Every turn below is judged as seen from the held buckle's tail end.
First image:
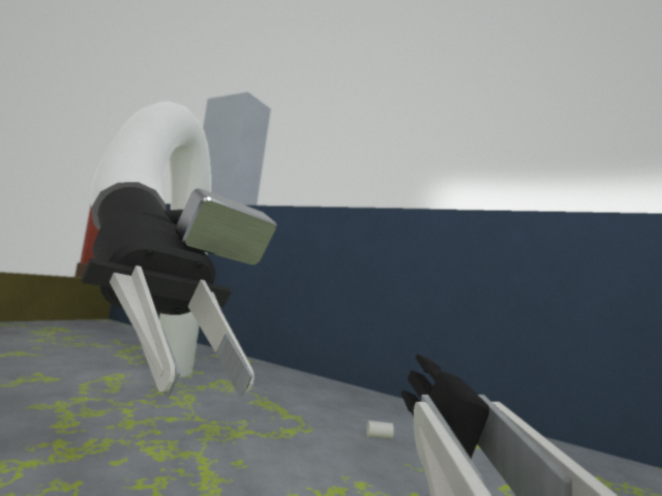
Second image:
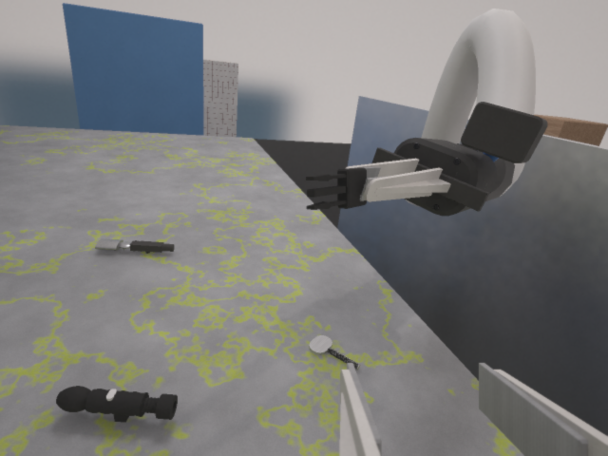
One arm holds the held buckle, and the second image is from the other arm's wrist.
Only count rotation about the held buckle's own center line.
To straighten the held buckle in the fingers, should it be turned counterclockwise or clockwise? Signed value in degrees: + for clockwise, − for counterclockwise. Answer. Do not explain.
-22

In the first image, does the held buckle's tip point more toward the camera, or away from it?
Away

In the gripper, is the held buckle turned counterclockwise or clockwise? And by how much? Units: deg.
22° clockwise
